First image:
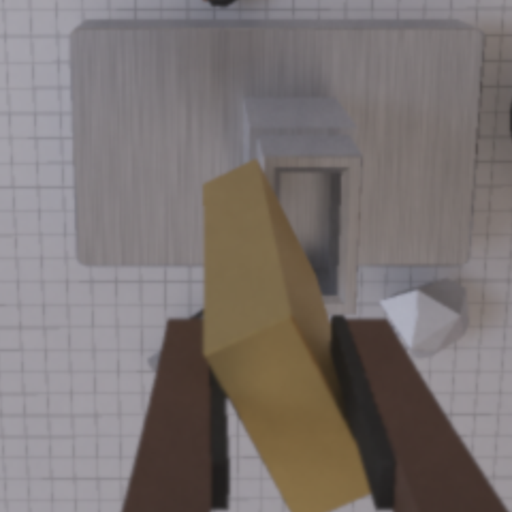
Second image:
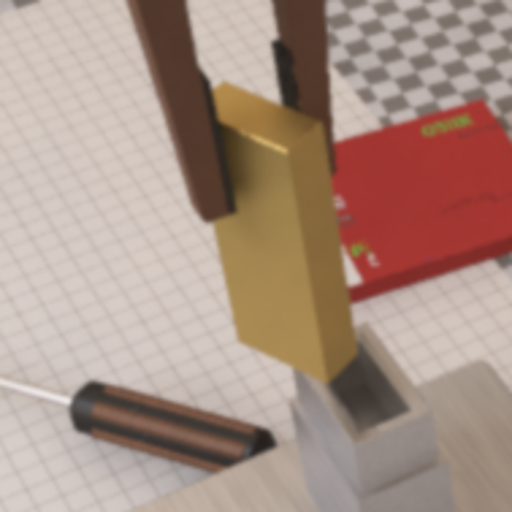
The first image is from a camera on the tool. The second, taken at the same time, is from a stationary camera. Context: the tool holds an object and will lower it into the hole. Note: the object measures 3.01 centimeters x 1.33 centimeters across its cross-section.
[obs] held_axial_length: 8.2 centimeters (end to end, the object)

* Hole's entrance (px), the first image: (310, 237)
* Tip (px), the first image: (259, 228)
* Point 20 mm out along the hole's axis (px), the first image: (320, 268)
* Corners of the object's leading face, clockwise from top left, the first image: (203, 183), (256, 157), (314, 272), (262, 296)
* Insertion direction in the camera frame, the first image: [0.00, -0.23, 0.97]
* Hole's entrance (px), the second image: (360, 380)
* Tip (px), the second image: (298, 348)
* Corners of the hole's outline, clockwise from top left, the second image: (311, 356), (359, 336), (410, 406), (361, 427)
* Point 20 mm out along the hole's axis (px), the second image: (352, 330)
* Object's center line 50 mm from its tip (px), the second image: (272, 211)
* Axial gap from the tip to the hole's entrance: 14.0 mm
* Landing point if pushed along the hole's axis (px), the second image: (304, 383)
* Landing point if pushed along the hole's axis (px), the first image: (256, 208)
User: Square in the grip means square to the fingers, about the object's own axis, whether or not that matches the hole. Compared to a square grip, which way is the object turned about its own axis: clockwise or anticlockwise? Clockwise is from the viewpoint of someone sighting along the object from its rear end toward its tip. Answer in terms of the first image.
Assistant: Anticlockwise
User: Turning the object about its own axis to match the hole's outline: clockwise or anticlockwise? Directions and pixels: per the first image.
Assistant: Clockwise
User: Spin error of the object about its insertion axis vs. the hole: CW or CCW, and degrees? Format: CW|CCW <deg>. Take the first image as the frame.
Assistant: CCW 27
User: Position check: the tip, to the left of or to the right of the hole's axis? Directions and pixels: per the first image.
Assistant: Left
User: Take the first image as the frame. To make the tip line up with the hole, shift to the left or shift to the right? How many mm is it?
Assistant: Right, 11.0 mm
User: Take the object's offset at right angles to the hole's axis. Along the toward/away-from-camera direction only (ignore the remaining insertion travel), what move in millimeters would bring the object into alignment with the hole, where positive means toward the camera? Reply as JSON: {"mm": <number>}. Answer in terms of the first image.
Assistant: {"mm": -10.3}
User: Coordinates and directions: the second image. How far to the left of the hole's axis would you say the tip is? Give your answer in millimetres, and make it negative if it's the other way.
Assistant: 14.9
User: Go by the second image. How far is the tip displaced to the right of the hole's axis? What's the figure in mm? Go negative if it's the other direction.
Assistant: -14.9
